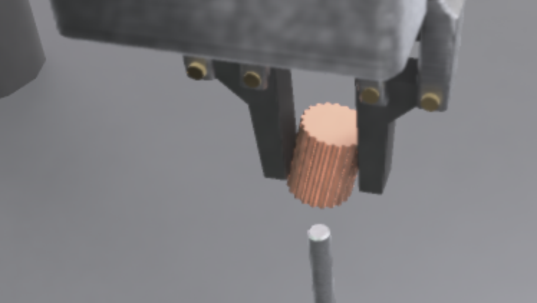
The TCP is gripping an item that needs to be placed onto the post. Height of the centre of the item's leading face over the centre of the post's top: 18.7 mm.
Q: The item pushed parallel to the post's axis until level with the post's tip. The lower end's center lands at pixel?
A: (322, 231)

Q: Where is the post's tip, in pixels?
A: (318, 230)

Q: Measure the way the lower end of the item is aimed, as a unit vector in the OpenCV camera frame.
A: [-0.27, 0.81, 0.52]

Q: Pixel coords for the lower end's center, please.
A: (319, 185)

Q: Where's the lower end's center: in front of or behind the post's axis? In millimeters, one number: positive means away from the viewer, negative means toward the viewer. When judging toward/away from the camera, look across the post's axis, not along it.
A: -0.4

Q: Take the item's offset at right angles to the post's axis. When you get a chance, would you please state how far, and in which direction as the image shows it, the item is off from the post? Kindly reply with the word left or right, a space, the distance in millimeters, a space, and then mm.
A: right 1.2 mm

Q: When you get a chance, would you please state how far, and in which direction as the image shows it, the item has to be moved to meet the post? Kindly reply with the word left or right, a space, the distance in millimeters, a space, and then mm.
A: left 1.2 mm

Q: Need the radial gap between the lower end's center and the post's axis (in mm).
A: 1.3

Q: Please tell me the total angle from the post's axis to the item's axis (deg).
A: 14
